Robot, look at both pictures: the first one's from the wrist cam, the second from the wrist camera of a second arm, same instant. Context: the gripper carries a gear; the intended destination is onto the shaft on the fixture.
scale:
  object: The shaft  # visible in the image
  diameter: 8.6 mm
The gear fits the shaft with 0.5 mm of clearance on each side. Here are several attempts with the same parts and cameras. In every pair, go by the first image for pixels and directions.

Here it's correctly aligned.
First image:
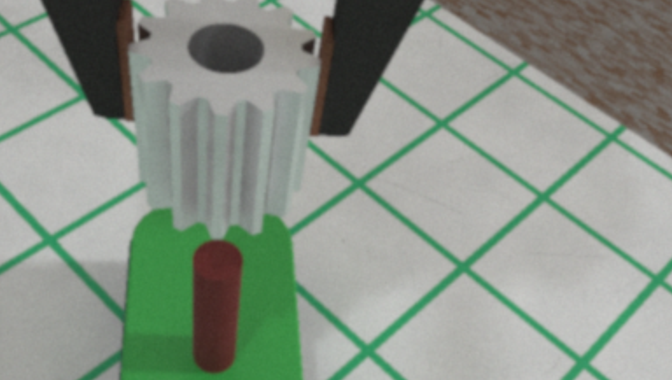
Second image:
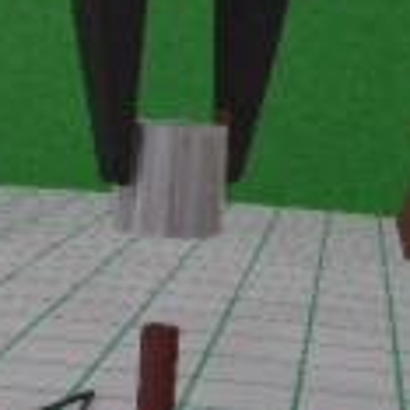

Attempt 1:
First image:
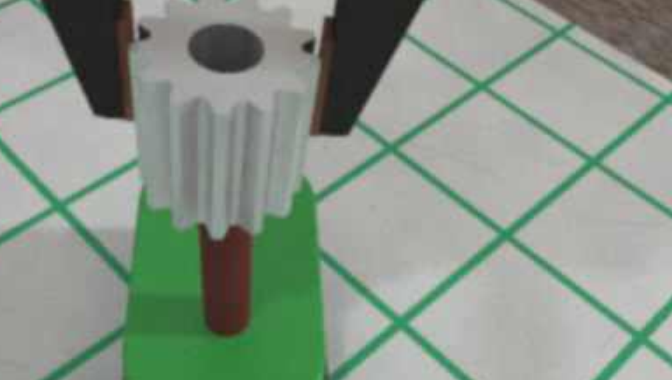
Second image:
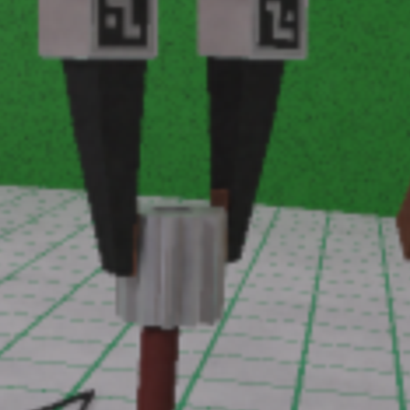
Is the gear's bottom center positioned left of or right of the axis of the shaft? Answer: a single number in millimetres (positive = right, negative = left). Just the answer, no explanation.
-0.5
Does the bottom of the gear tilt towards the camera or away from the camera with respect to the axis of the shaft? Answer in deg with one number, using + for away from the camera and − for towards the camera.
+1
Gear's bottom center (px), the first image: (221, 175)
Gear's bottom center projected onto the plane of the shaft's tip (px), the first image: (221, 188)
